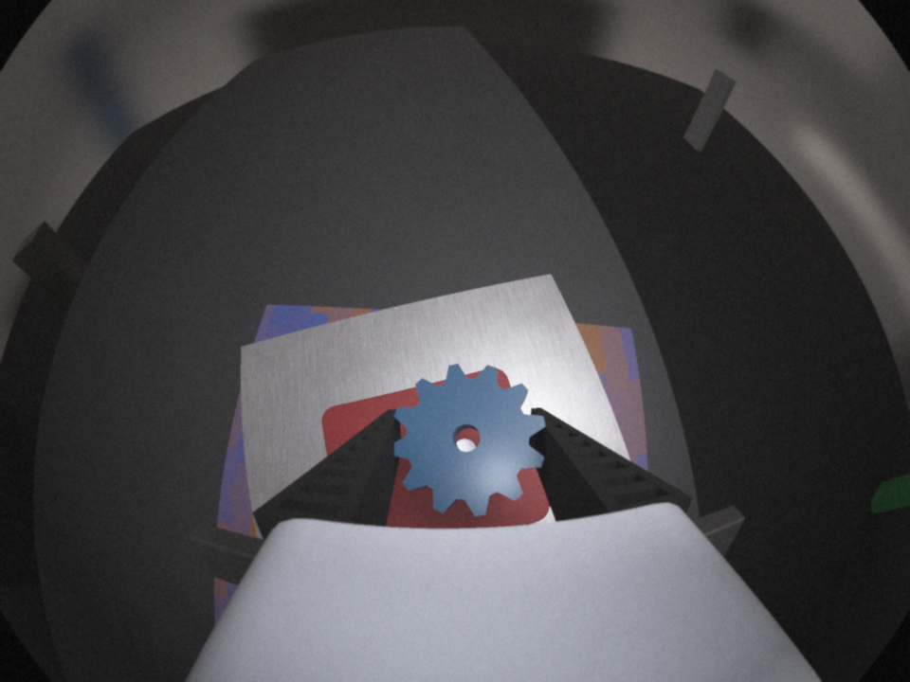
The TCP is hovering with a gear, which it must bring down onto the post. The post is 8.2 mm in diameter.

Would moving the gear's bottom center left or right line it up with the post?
left
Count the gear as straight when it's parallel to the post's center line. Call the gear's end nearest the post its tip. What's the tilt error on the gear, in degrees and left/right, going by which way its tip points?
9° right
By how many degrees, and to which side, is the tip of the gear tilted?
9° to the right
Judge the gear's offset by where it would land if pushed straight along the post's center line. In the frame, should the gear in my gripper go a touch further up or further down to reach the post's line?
down
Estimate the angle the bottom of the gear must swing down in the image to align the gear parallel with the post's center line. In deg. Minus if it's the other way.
3
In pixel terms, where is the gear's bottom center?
[469, 440]
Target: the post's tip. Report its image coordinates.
[464, 450]
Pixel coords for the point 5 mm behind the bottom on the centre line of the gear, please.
[467, 439]
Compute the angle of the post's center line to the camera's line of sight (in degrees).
7°
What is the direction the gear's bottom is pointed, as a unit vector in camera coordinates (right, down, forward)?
[0.14, 0.39, 0.91]
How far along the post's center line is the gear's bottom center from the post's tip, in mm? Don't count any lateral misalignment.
Hard to tell from nearly end-on: probably 2 to 15 mm. A look from the side would help.
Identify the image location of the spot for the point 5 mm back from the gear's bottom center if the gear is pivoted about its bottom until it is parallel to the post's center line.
[470, 438]
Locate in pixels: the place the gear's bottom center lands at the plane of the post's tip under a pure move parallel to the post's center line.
[468, 443]
